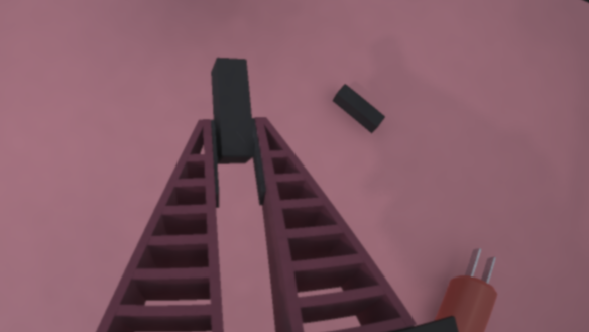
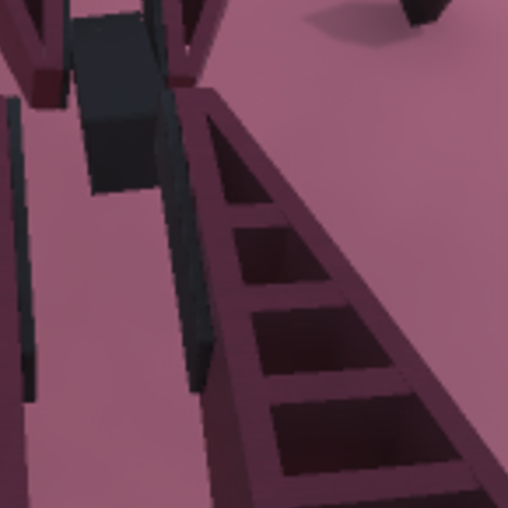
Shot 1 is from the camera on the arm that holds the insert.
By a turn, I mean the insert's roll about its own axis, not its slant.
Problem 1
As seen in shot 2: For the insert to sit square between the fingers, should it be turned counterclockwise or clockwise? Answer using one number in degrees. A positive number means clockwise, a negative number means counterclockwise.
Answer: 10
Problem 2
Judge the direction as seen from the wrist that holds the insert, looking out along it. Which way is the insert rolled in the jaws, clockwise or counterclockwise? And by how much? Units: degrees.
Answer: 10° clockwise
